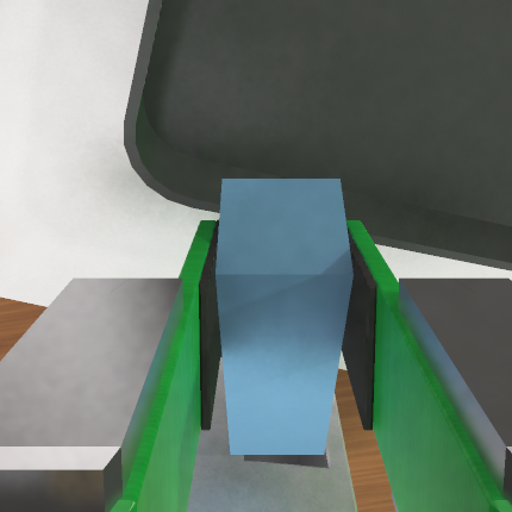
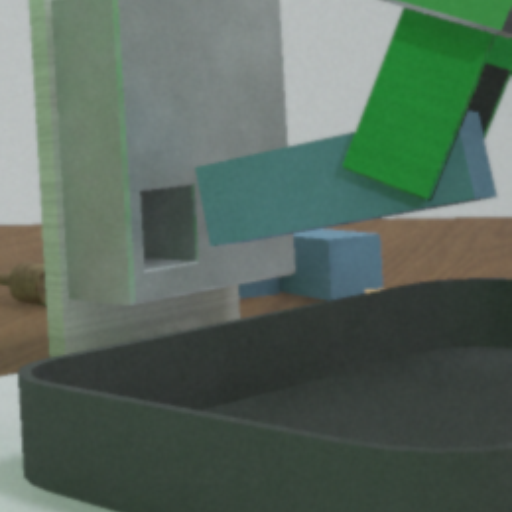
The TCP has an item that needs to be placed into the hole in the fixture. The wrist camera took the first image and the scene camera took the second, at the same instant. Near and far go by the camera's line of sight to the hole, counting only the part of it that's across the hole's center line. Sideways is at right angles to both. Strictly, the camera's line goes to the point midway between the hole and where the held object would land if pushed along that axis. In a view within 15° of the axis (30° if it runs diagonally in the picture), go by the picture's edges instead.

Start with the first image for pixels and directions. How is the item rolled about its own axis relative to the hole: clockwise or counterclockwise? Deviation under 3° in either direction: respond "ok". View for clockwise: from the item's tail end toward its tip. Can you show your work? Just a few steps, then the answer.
Across its tip, its midline runs from (232, 408) to (320, 408)
Matched to the hole, that would run from (232, 410) to (320, 406)
So it's rolled about 2° clockwise
So: ok
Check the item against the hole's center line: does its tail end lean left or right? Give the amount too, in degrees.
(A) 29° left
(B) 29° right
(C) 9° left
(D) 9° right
C
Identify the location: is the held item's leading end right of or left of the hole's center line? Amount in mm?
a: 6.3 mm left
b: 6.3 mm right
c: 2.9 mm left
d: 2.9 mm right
c
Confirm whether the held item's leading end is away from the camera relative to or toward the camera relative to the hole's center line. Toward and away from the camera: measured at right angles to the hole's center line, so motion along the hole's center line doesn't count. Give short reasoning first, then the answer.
The first image: tip at (276, 408), hole at (283, 422)
The second image: tip at (219, 205), hole at (170, 226)
Let g be the gap along the axis, d the offset away from the first image's camera, and s the offset to the right in the first image
s ≈ -2.9 mm
In the first image it looks 2.1 mm out along the axis: 0.63 g + 0.78 d + 0.01 s = 2.1
In the second image it looks 13.0 mm out along the axis: 0.76 g - 0.21 d - 0.61 s = 13.0
Solving: g = 12.7 mm, d = -7.5 mm
So: toward
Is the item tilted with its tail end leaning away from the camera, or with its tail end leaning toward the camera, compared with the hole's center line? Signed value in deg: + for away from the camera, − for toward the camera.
-16
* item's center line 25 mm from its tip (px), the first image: (278, 354)
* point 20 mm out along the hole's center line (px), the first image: (305, 372)
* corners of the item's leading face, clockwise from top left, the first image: (233, 367), (317, 367), (324, 454), (230, 454)
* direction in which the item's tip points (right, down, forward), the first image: [0.00, 0.75, 0.66]
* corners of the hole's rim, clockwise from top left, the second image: (141, 190), (193, 184), (197, 261), (146, 270)
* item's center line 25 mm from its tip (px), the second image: (308, 188)
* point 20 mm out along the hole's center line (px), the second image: (228, 228)
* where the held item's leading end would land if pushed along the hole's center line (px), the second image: (182, 205)
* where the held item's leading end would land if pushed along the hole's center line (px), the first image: (263, 440)
